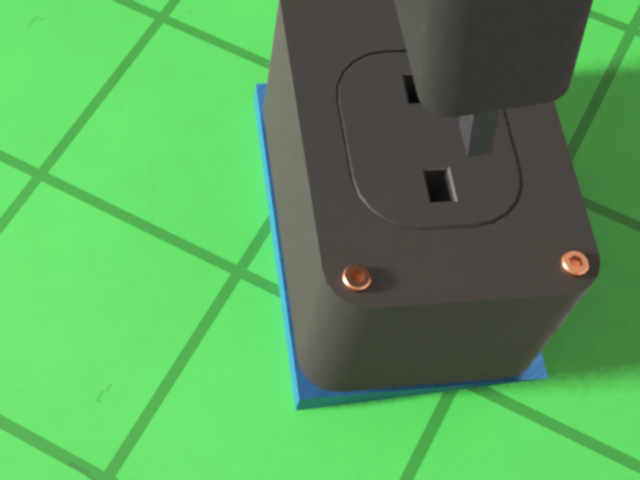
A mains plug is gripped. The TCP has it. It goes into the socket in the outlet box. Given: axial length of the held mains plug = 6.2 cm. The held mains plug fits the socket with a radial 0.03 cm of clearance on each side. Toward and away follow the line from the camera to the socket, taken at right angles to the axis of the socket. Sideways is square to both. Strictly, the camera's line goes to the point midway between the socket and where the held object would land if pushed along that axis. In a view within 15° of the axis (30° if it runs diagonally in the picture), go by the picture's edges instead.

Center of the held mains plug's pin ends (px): [460, 86]
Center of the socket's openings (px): [428, 134]
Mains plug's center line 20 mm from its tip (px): [469, 8]
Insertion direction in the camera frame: [-0.13, 0.49, 0.86]
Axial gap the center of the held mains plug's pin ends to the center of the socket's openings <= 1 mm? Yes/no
No
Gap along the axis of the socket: 21.7 mm
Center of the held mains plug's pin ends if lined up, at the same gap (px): [455, 61]
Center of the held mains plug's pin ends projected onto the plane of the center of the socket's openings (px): [431, 158]
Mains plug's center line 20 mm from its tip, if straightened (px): [491, 6]
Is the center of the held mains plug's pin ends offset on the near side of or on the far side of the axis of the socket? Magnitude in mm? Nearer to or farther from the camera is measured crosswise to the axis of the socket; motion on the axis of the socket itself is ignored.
Near side, 4.8 mm
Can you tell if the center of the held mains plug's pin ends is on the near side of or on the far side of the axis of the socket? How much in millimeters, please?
Near side, 4.8 mm
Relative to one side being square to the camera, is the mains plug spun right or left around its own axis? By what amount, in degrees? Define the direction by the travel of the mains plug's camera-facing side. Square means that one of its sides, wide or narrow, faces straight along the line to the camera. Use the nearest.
Right, 18 degrees
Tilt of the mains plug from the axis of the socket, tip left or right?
Right
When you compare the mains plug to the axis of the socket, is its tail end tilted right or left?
Left
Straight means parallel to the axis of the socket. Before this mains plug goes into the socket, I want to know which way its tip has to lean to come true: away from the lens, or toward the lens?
Toward the lens
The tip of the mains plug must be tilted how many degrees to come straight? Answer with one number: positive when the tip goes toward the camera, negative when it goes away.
+5°
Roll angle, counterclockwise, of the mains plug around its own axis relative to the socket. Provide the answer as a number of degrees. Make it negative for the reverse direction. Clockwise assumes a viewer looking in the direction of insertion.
1
